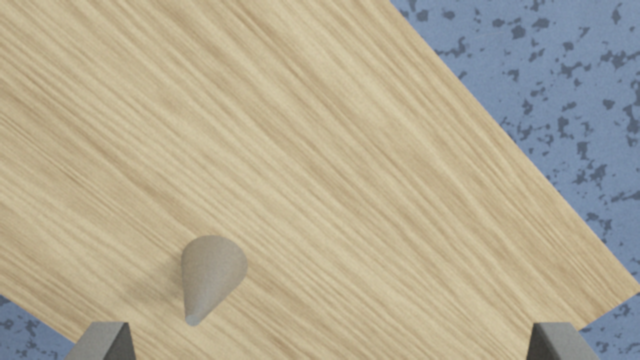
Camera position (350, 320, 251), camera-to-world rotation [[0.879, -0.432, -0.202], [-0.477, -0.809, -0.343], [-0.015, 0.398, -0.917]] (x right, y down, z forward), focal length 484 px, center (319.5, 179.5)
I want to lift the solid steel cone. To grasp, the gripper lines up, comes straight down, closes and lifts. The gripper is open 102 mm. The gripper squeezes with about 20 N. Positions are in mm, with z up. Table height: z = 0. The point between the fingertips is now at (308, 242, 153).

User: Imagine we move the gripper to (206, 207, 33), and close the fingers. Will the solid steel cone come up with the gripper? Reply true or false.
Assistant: true

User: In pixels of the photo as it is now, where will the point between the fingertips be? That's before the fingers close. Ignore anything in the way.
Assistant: (194, 299)

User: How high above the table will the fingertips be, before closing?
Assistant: 33 mm
